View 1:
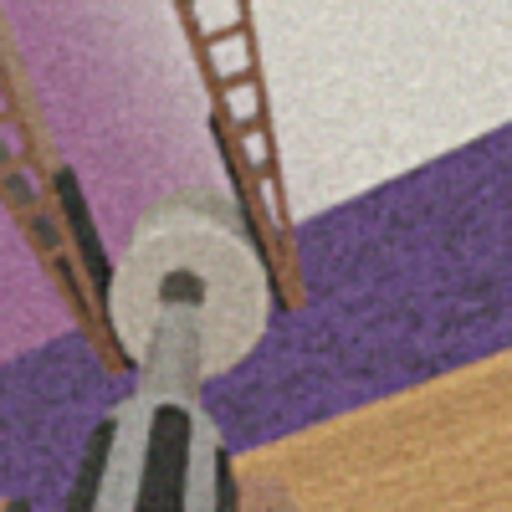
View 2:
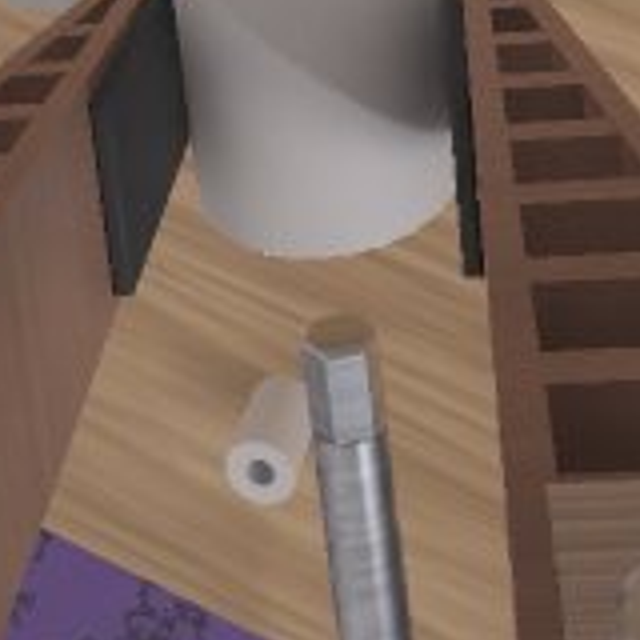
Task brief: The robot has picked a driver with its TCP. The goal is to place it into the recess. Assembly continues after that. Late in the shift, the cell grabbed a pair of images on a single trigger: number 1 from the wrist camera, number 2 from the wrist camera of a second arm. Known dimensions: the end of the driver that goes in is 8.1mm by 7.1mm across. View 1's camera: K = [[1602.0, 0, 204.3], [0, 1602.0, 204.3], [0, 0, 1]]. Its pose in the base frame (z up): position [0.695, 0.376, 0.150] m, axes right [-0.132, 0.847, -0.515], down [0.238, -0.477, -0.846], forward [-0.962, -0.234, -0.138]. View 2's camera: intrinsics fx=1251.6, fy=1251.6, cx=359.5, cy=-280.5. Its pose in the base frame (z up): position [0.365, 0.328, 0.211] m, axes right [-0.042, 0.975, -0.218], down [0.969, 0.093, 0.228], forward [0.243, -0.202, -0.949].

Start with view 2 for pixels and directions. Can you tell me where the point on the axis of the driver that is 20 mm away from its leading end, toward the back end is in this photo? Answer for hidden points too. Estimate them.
(358, 501)
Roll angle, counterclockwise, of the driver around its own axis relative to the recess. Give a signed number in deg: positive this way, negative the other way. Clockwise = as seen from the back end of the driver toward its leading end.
-14
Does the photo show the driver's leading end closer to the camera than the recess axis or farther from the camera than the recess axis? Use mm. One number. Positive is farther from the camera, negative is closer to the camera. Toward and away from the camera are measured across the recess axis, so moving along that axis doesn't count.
1.7
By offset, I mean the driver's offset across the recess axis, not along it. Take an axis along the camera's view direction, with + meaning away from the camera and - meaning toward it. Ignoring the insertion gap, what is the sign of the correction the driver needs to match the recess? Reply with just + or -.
-
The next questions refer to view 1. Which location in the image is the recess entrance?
(181, 292)
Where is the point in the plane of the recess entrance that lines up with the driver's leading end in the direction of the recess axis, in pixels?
(183, 301)
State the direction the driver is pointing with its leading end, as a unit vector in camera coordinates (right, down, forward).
[0.02, -0.11, 0.99]
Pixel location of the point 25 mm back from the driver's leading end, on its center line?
(174, 358)
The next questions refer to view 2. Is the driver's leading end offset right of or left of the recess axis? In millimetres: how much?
0.1 mm left
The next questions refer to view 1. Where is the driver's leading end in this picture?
(179, 324)
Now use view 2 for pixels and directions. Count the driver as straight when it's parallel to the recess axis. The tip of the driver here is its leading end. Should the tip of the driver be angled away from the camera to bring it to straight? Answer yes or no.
no
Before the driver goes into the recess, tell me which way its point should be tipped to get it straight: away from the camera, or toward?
Toward
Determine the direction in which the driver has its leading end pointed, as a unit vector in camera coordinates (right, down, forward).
[-0.11, -0.98, -0.16]
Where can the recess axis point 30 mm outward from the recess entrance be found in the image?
(350, 451)
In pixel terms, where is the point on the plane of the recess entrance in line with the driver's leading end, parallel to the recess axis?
(322, 184)
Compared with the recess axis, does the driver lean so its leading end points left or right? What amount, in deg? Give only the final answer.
1 degree left
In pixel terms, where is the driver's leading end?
(338, 332)
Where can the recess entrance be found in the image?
(323, 193)
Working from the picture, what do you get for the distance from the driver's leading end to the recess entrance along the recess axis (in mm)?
17.1
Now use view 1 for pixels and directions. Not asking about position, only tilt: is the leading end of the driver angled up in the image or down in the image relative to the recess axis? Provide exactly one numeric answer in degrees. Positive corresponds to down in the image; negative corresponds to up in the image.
2
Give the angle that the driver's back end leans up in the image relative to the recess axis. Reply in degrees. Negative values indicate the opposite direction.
2
